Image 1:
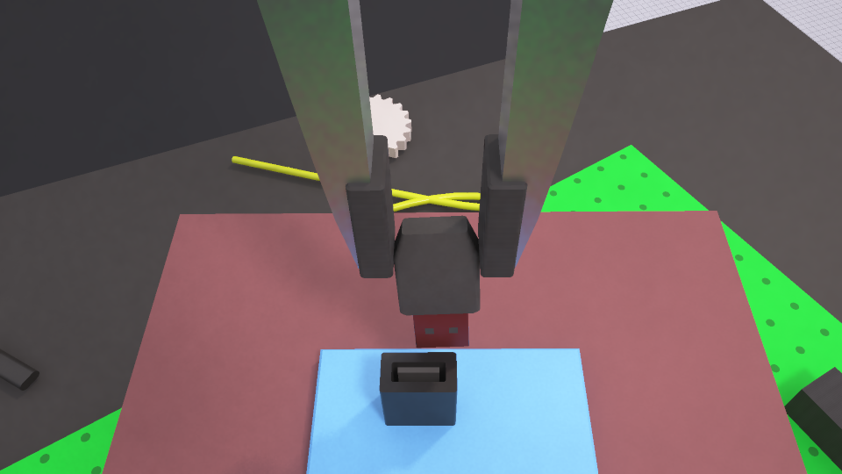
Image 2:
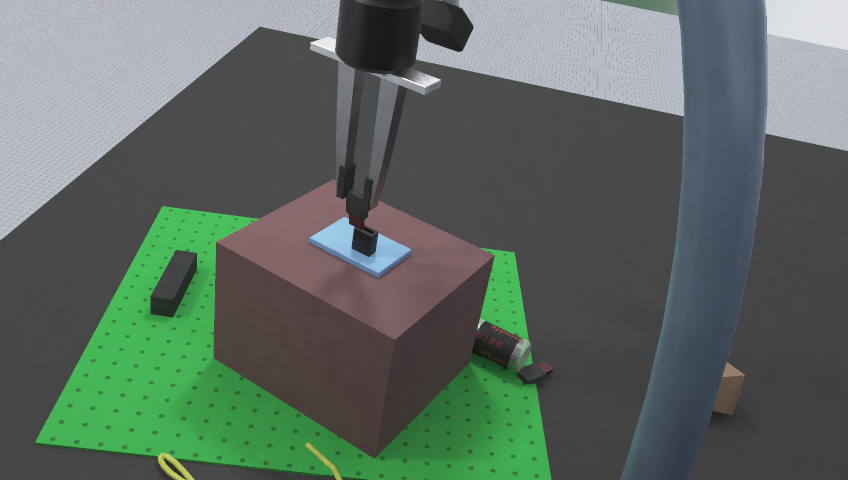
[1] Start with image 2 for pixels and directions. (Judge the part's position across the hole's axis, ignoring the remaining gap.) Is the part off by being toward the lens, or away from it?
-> Toward the lens, 2.0 mm.
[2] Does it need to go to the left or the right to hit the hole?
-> right
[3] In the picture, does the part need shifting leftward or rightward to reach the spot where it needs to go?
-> It needs shifting rightward.
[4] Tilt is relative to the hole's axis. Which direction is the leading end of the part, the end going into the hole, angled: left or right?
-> right
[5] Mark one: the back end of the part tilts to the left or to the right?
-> left
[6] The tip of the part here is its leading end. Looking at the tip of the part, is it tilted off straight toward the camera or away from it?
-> Away
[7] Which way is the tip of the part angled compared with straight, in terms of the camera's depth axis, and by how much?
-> Away from the camera, 12°
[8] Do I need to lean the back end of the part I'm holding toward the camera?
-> No.
